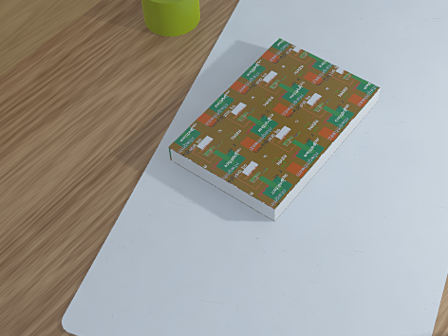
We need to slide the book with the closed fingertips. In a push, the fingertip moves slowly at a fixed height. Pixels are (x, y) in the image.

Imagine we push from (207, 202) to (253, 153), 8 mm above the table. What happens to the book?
It slides along with almost no turn.
